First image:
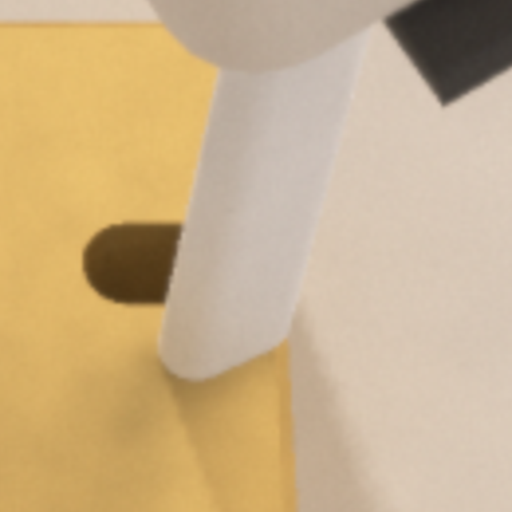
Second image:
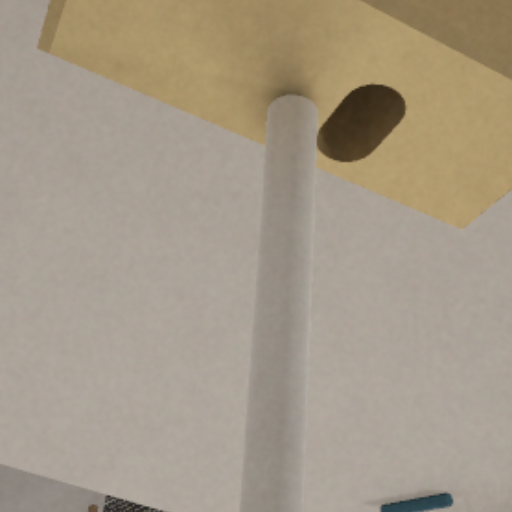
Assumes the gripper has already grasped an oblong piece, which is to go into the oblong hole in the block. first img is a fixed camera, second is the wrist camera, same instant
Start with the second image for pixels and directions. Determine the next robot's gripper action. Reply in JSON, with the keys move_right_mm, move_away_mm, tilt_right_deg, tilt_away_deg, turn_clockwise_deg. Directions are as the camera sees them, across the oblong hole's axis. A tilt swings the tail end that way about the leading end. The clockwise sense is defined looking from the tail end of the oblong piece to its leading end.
{"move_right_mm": 11.6, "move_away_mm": -1.5, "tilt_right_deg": -1, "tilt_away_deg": -1, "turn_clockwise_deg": 28}
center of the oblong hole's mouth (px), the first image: (162, 263)
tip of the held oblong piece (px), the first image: (223, 334)
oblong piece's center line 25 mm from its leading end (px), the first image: (250, 229)
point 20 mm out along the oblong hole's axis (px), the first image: (179, 183)
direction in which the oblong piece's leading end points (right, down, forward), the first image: [0.03, 0.43, 0.90]
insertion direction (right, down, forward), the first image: [0.04, 0.41, 0.91]
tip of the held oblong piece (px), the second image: (292, 131)
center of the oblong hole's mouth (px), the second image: (359, 125)
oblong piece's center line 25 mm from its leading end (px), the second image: (285, 249)
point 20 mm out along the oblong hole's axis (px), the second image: (356, 217)
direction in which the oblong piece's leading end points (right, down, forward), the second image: [0.07, -0.91, 0.41]
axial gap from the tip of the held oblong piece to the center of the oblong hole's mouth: 0.4 mm
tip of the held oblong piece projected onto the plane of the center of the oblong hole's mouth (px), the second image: (292, 129)
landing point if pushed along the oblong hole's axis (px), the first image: (223, 335)
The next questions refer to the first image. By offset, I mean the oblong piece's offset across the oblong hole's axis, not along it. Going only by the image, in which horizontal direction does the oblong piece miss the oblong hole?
Rightward
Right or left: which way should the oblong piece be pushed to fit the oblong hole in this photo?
It should be pushed to the left.
